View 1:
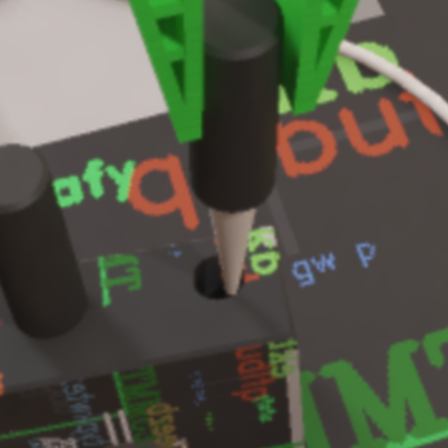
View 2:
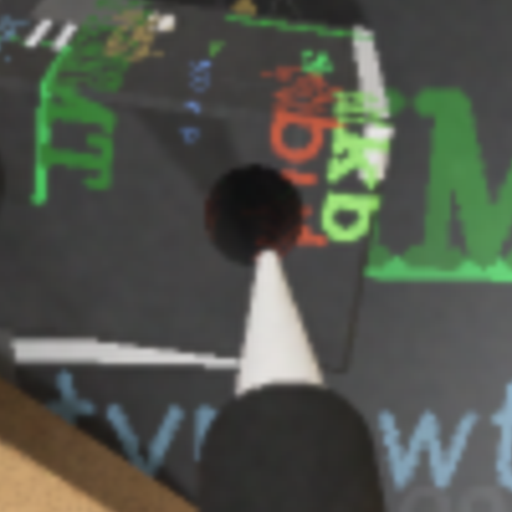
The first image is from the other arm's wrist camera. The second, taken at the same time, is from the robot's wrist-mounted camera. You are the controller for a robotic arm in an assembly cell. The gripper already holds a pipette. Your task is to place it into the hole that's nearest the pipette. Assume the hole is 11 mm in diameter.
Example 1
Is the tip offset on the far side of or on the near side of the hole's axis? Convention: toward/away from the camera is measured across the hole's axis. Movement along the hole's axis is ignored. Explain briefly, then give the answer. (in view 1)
View 1: tip at [231, 290], hole at [218, 277]
View 2: tip at [268, 260], hole at [254, 216]
Let g be the gap along the axis, d the offset away from view 1's camera, and s the offset to the right in view 1
s ≈ 2.3 mm
In view 1 it looks -3.1 mm out along the axis: 0.53 g + 0.85 d - 0.01 s = -3.1
In view 2 it looks 4.5 mm out along the axis: 0.29 g - 0.96 d + 0.08 s = 4.5
Solving: g = 0.9 mm, d = -4.2 mm
=> Near side
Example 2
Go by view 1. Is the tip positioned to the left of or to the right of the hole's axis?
Right
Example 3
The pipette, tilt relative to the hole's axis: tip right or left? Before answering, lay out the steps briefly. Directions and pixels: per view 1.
Tip at [231, 290]
50 mm back along its center line: [232, 155]
If it were straight, that would be at [211, 142]
The difference has a component of 19.2 px right
At about 5.7 px/mm, that's 19.2 / 5.7 = 3.4 mm
Its rear end leans asin(3.4 / 50) = 4° that way, so its tip points left
=> Left
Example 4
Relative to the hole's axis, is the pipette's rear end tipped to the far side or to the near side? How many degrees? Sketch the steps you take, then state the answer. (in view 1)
Tip at [231, 290]
50 mm back along its center line: [232, 155]
If it were straight, that would be at [211, 142]
The difference has a component of 15.8 px to the near side
At about 4.51 px/mm, that's 15.8 / 4.51 = 3.5 mm
Its rear end leans asin(3.5 / 50) = 4° that way, so its tip points to the far side
=> 4° to the near side
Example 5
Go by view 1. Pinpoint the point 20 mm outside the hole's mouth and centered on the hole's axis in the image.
[210, 222]
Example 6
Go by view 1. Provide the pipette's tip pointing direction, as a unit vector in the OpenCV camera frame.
[-0.06, 0.59, 0.81]
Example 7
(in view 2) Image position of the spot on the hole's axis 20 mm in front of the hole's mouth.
[249, 278]
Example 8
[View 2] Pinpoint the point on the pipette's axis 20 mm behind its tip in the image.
[275, 342]
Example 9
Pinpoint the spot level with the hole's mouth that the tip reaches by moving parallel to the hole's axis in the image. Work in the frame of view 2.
[268, 258]
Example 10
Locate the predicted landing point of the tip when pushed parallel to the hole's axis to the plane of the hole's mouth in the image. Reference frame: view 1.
[232, 292]
